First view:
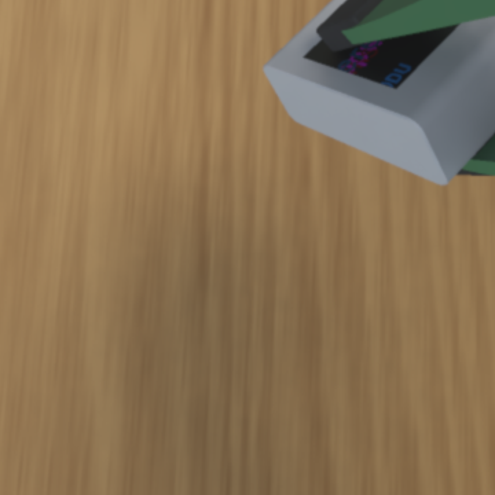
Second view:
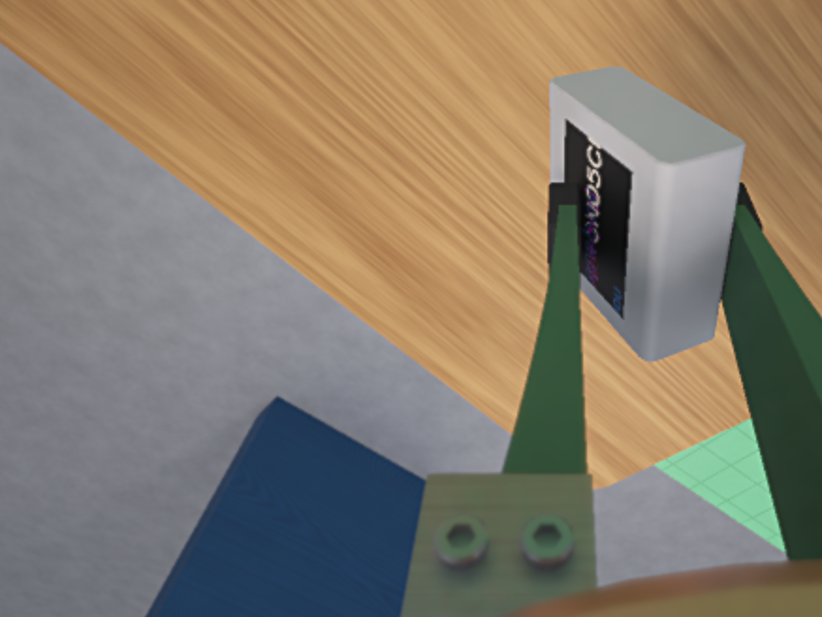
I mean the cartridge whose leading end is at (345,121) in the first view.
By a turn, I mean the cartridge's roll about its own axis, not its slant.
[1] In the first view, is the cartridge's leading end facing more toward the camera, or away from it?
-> toward
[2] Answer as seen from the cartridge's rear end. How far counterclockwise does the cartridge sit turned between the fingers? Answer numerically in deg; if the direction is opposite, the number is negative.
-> +27
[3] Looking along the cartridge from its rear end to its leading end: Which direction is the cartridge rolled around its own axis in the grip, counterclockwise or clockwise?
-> counterclockwise
